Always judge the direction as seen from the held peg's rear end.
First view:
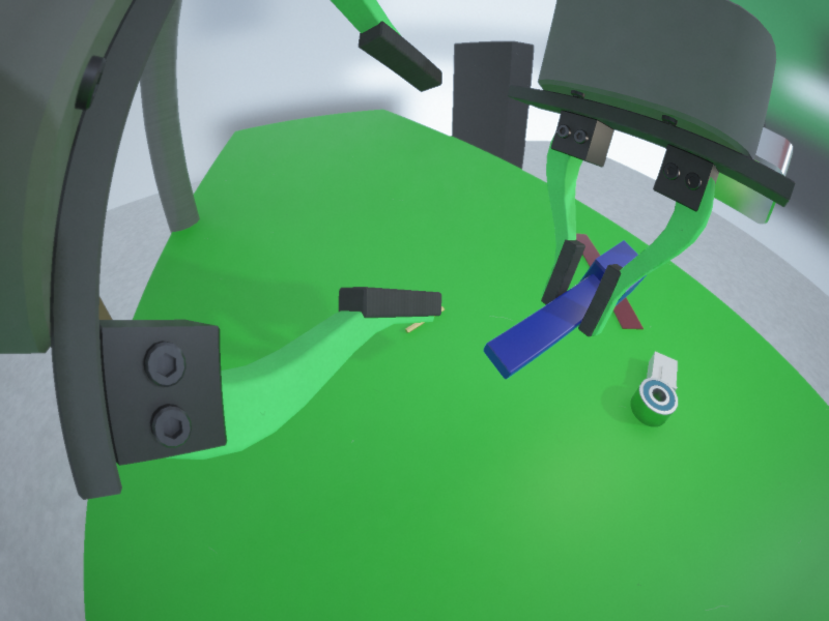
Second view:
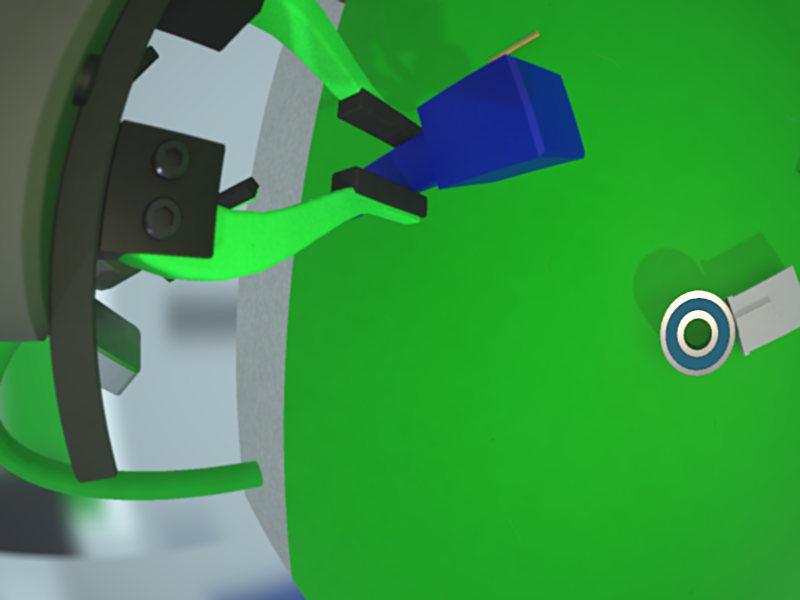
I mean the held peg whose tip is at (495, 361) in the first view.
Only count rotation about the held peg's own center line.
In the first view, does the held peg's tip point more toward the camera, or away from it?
Toward
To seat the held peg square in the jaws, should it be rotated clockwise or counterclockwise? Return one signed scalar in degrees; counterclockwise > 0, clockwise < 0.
-18
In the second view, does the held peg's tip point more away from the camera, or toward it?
Away
